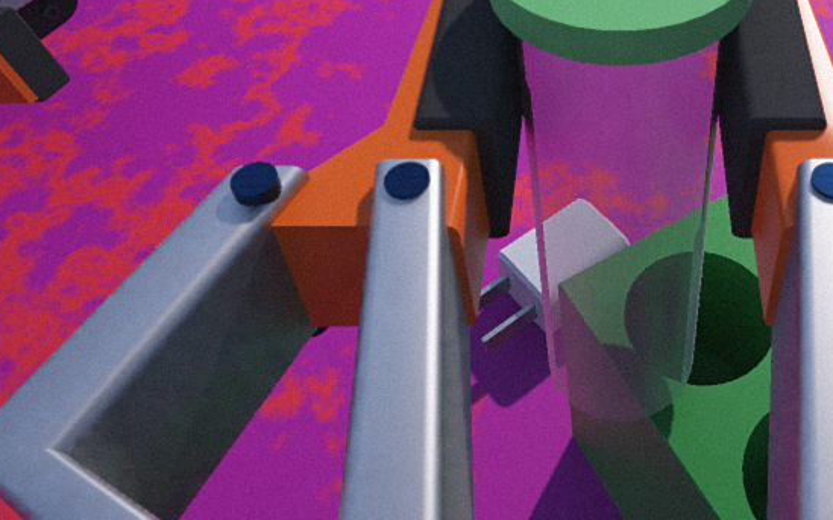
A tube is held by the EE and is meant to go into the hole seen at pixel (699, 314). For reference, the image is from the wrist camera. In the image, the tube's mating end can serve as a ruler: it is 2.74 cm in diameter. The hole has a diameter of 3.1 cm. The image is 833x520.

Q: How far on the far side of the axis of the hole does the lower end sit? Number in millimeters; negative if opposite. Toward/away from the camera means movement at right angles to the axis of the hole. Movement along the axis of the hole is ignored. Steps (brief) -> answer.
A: Lower end at (620, 354), hole at (699, 314)
Gap along the axis ≈ 5.3 mm
Pushed straight in, it lands at (620, 368)
Its miss has a component of 58.9 px to the near side
Scale that way ≈ 4.54 px/mm
Offset = 58.9 / 4.54 = 13.0 mm
Final answer: -13.0

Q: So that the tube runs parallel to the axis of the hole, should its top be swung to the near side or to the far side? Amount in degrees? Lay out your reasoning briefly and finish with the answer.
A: If it were straight, the tube would be seen about 29° from end-on
It's seen about 30° from end-on
Its top leans 30 - 29 = 1° to the far side, so its lower end points to the near side
Final answer: 1° to the near side
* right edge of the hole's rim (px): (776, 318)
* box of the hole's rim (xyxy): [624, 251, 776, 385]
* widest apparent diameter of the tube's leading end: 129 px
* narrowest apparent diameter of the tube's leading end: 117 px
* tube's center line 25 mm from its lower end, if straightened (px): (619, 279)
